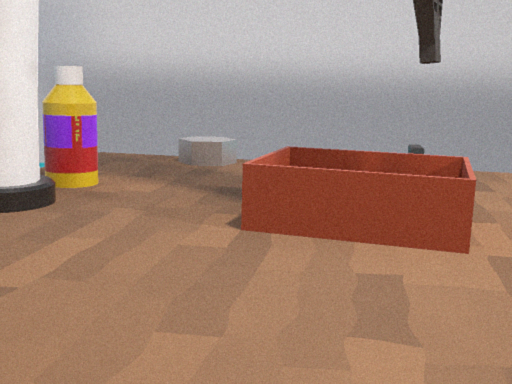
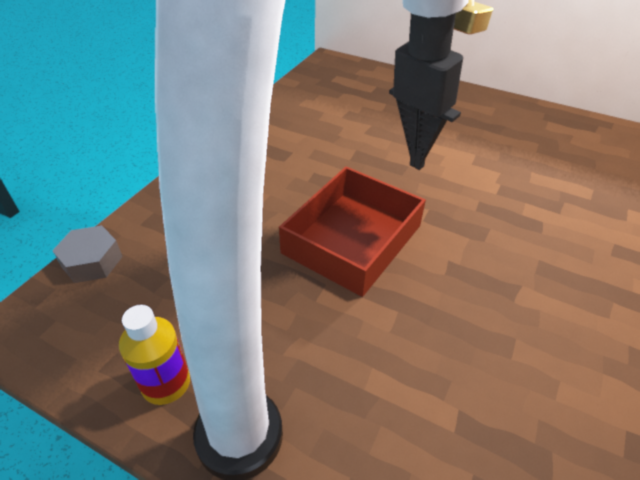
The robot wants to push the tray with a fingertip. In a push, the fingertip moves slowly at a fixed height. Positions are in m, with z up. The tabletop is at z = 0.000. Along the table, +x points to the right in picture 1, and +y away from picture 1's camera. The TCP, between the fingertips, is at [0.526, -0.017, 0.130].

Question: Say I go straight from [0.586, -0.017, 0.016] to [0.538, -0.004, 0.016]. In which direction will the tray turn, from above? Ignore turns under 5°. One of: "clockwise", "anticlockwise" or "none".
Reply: clockwise
